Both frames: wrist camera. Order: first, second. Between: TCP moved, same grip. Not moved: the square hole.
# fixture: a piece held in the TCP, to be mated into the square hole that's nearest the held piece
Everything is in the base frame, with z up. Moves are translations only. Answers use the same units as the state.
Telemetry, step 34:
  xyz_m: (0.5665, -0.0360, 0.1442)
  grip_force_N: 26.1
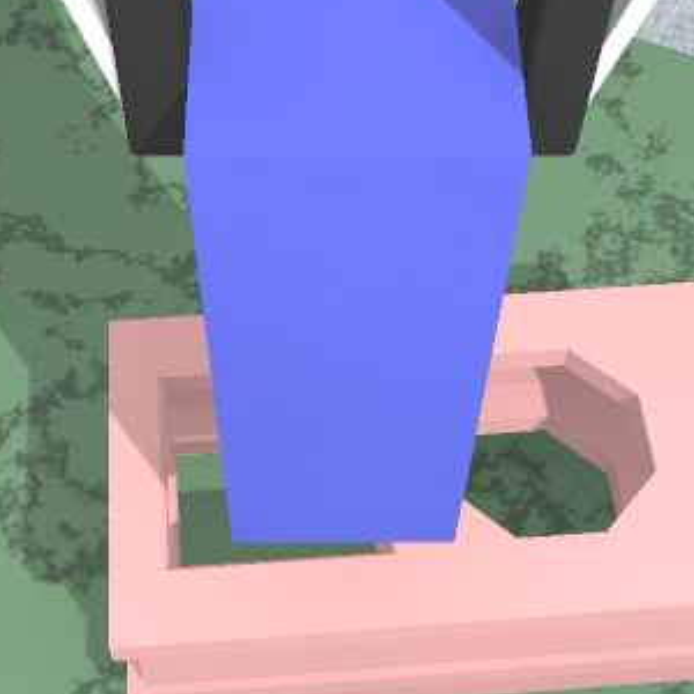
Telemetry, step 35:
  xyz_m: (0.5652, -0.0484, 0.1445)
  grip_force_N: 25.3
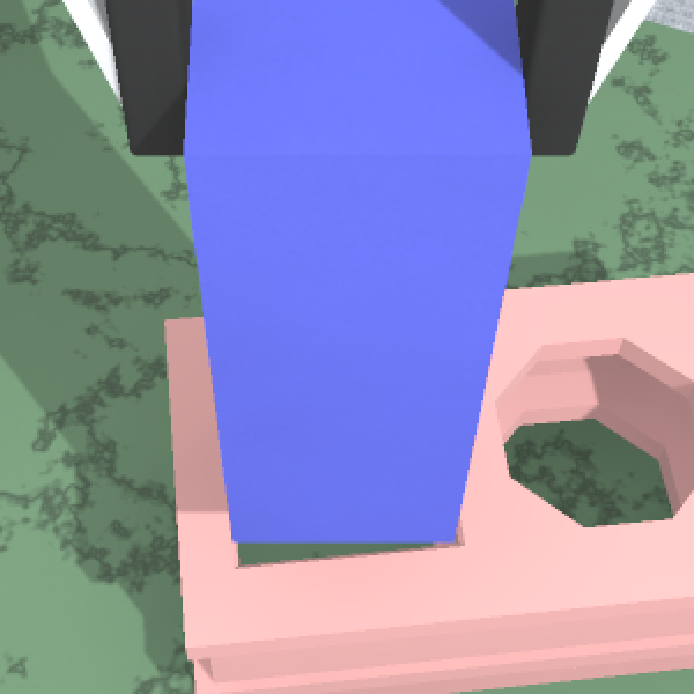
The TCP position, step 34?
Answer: (0.5665, -0.0360, 0.1442)
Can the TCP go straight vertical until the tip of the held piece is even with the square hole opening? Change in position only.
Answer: (0.0000, 0.0000, -0.0173)
